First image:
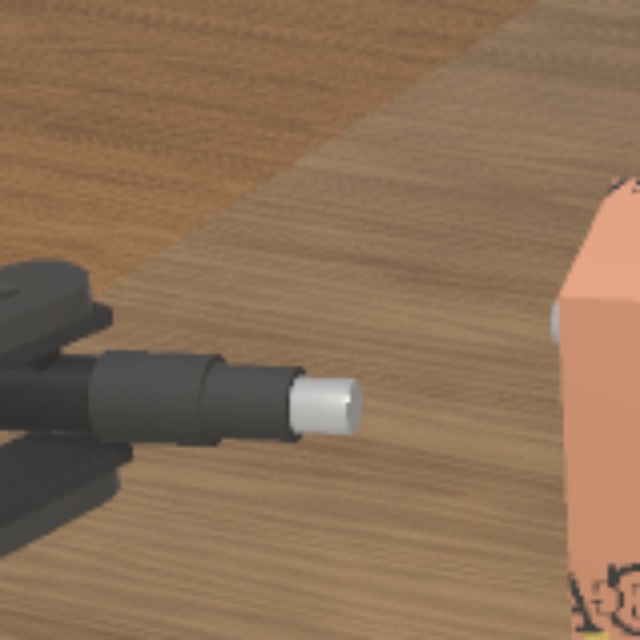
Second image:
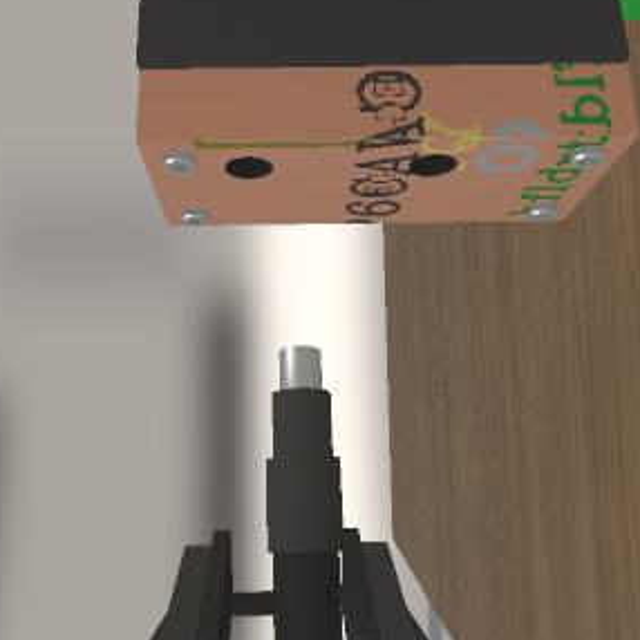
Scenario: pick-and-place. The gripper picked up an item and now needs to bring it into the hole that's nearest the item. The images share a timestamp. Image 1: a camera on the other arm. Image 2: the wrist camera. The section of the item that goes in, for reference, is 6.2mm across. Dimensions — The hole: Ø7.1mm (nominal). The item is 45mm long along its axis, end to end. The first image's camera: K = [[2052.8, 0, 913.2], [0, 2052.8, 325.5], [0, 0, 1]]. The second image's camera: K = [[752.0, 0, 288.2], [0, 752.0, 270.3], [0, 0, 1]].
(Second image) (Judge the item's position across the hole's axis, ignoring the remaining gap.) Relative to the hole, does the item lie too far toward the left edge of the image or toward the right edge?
It lies too far toward the right edge.

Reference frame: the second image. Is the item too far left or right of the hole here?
right

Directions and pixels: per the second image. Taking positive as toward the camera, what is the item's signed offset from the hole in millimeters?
-6.0 mm

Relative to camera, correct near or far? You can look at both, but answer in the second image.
Near
